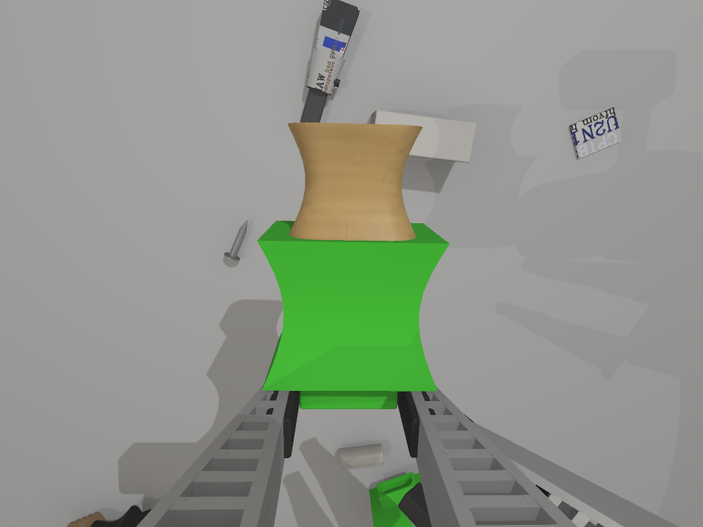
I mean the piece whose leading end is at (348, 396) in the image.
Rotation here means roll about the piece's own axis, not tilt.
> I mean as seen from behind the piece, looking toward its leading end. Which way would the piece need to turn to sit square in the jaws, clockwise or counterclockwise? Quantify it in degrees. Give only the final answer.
0°
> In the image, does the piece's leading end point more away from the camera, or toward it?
Away
